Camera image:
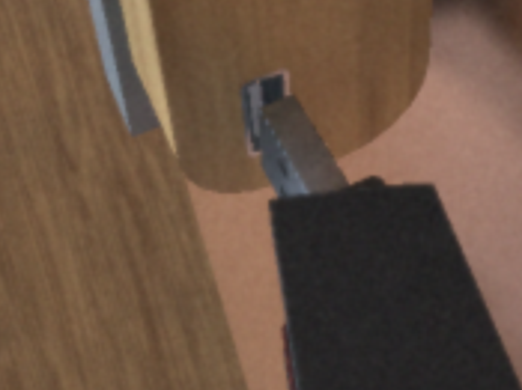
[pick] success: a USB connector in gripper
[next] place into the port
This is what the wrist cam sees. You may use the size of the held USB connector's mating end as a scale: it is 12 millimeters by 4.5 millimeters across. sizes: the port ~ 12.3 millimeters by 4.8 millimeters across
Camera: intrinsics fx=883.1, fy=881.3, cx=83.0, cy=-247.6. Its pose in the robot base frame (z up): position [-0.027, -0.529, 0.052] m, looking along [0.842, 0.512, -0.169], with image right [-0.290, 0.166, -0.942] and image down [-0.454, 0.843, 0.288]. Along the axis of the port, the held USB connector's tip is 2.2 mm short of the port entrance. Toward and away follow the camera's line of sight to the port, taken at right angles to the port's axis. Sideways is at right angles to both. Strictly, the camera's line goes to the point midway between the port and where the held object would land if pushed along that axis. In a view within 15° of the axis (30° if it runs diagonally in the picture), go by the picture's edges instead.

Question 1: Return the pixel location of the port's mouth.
[267, 113]
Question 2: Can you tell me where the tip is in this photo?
[276, 129]
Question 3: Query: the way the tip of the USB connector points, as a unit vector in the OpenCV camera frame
[-0.32, -0.51, 0.80]
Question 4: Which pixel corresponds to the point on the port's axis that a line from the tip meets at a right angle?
[276, 129]
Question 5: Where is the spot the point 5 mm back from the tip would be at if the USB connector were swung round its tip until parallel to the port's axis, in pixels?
[298, 167]
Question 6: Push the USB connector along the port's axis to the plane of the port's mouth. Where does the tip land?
[267, 114]
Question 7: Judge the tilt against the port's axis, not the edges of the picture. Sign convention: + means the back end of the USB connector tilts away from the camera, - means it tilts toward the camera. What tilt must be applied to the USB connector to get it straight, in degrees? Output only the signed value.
-4.3
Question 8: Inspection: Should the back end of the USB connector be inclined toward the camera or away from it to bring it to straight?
The back end should be inclined 4.3° toward the camera.
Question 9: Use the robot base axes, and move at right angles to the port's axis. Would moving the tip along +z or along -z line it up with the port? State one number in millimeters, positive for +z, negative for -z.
0.0
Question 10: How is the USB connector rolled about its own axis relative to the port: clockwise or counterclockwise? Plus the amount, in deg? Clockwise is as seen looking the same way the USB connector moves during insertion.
0.0°
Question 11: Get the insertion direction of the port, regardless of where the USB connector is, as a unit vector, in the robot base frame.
[1.00, 0.00, 0.00]
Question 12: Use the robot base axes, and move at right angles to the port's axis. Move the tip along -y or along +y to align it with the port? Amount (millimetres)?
-y, 0.1 mm
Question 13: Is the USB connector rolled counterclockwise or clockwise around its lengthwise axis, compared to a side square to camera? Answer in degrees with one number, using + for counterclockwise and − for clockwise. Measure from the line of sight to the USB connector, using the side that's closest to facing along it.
-15.4
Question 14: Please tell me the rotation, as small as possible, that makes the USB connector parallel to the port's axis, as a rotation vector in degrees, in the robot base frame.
[0, 1, 4]
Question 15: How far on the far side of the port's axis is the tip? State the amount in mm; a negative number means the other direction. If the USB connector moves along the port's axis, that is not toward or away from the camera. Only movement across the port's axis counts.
0.1
